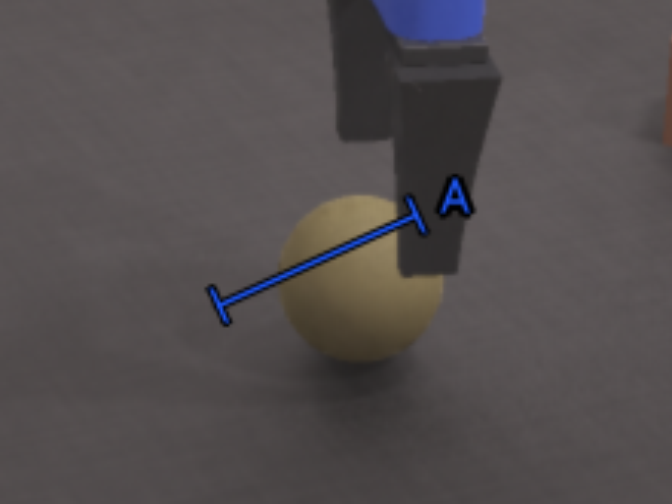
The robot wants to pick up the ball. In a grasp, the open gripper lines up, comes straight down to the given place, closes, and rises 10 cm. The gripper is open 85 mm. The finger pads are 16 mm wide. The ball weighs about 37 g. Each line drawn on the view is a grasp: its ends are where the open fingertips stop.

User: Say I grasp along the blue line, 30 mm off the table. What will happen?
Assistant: It's held firmly, and lifts cleanly.
